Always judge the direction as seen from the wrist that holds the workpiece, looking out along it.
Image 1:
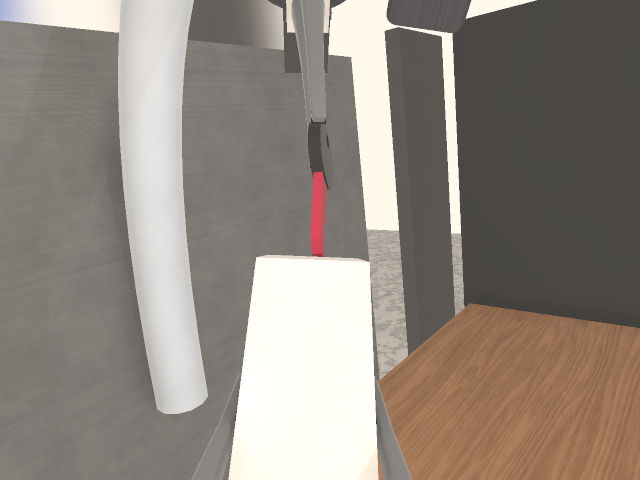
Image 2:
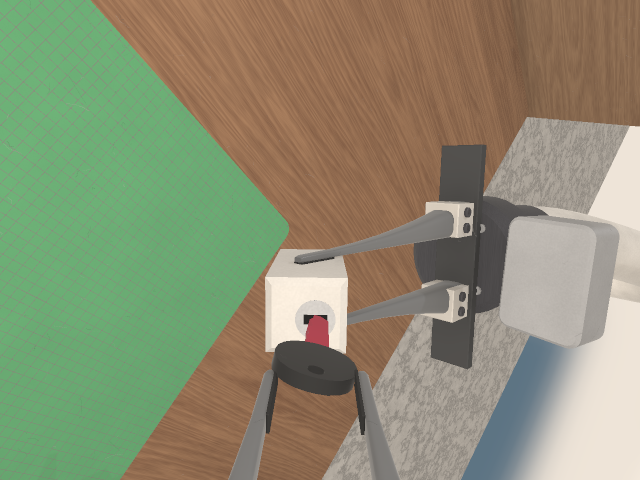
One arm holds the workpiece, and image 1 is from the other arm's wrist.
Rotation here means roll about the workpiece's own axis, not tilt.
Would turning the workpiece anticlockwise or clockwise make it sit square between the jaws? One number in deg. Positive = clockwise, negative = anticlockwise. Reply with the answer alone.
-14
